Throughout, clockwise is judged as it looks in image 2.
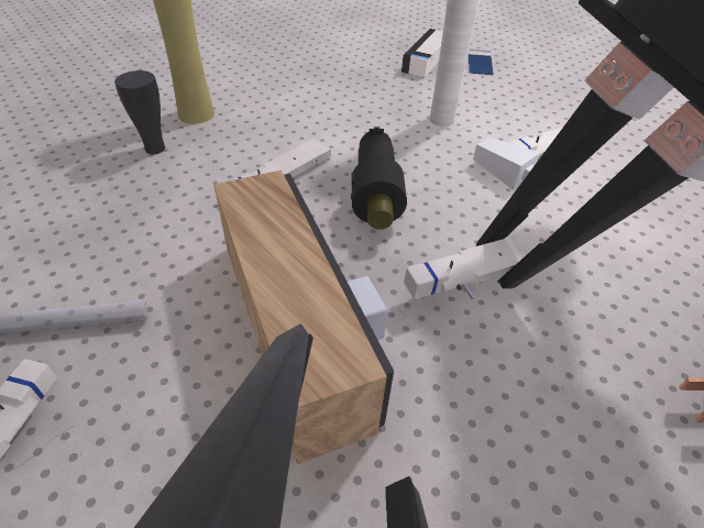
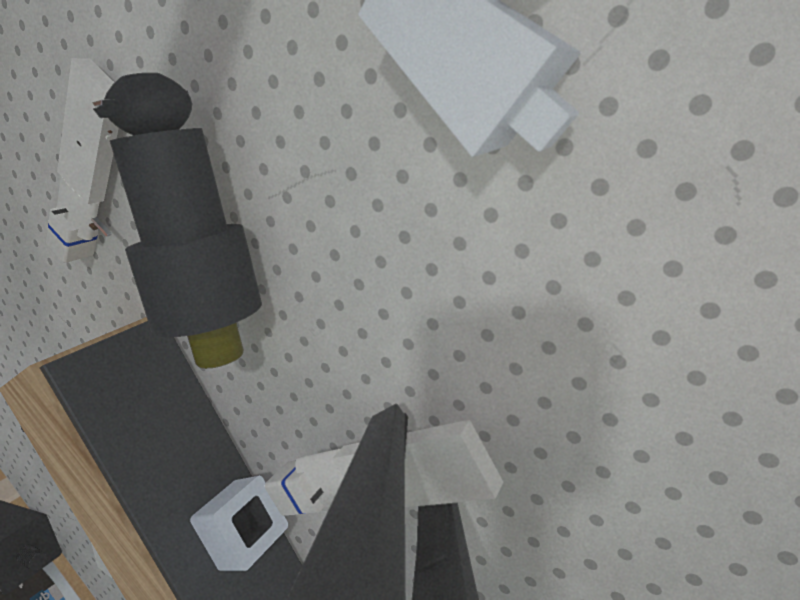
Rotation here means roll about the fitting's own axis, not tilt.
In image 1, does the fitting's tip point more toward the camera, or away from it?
Toward
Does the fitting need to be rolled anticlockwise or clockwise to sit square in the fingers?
Anticlockwise
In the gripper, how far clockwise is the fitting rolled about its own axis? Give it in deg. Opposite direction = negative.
8
